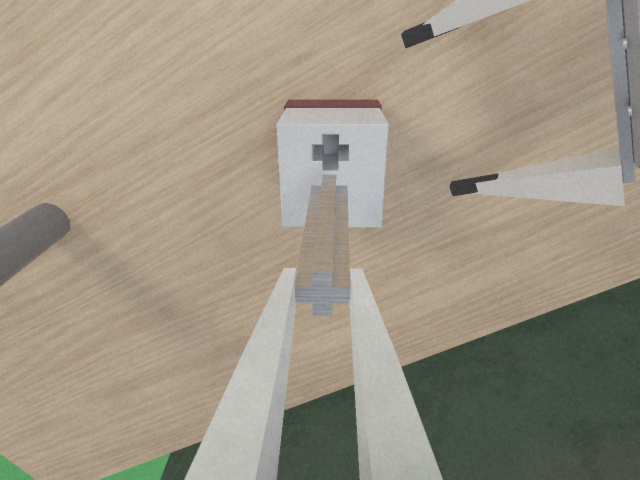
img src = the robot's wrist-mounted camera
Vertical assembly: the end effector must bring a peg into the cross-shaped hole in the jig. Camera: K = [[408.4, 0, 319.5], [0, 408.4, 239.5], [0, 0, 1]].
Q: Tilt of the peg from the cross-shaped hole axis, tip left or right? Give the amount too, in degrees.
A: right, 1 degree
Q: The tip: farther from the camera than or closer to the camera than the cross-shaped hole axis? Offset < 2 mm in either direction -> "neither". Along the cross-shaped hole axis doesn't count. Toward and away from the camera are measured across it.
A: farther
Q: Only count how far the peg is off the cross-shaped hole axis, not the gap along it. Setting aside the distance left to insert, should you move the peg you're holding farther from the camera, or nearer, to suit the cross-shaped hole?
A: Nearer
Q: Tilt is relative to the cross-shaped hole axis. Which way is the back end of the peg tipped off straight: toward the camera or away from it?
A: The back end is tipped away from the camera.
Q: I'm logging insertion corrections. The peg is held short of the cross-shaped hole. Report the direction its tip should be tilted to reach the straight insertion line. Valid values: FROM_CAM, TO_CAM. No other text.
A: FROM_CAM
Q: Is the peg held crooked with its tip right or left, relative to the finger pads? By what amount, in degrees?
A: right, 1 degree
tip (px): (329,191)
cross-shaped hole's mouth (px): (330,153)
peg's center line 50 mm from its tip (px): (326,228)
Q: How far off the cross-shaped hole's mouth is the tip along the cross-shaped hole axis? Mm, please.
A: Unclear from this far: probably 24 to 55 mm. A closer look would settle it.
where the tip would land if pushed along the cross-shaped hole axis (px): (330,171)
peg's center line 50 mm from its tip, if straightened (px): (328,224)
